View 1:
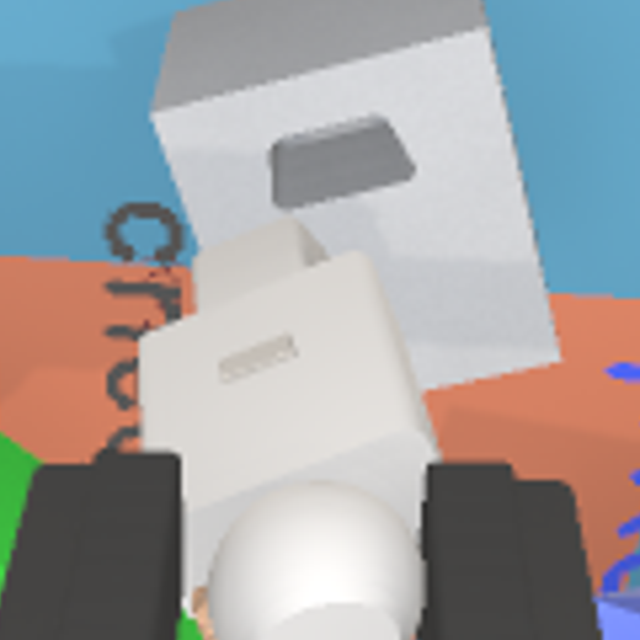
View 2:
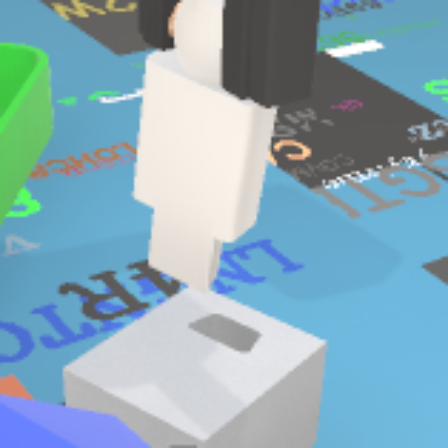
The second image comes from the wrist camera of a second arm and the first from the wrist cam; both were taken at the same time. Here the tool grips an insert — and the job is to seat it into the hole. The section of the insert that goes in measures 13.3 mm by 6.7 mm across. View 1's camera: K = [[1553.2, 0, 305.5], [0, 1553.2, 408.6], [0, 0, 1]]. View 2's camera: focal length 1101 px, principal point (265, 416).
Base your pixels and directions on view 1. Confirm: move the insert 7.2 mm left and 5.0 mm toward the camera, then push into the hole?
Not yet. That move goes the wrong way. Tilt the insert's rear end 7.5 degrees left and 2.5 degrees away from the camera, pivoting on its tip. Turn it 5.7 degrees clockwise, as seen from its rear end. Move the insert 7.2 mm right and 5.0 mm toward the camera. Then push it straight in.
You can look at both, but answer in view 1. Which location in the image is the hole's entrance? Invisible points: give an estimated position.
(336, 161)
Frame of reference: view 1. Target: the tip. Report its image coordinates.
(255, 261)
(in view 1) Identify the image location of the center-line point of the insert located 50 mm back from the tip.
(321, 618)
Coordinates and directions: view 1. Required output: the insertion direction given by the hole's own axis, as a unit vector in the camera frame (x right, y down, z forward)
[0.02, -0.59, 0.81]
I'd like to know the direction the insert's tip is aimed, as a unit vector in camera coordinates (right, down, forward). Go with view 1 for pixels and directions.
[-0.11, -0.55, 0.83]
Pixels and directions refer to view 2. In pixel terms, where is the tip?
(185, 271)
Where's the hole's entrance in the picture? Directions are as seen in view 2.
(227, 331)
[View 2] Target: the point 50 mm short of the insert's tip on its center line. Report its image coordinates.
(221, 16)
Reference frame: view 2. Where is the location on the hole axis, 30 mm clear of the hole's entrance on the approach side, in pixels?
(232, 190)
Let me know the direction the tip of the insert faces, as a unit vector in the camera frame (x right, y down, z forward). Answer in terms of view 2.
[-0.16, 0.71, 0.68]
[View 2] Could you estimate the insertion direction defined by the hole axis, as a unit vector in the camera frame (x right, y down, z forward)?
[-0.05, 0.78, 0.63]
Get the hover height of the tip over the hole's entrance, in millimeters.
11.2 mm
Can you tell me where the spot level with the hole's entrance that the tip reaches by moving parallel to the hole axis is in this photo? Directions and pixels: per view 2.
(184, 321)
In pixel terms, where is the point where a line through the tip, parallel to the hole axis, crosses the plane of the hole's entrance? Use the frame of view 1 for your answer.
(260, 204)
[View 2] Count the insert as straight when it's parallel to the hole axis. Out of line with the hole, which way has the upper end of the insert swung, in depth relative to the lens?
Toward the lens
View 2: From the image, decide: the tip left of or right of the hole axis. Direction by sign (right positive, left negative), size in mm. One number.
-8.2
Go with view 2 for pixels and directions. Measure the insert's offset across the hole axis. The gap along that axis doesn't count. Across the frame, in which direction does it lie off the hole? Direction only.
left
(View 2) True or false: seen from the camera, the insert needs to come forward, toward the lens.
True
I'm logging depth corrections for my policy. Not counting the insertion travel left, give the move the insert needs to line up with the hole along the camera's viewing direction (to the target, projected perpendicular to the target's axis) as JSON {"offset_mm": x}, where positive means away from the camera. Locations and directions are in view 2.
{"offset_mm": -3.1}
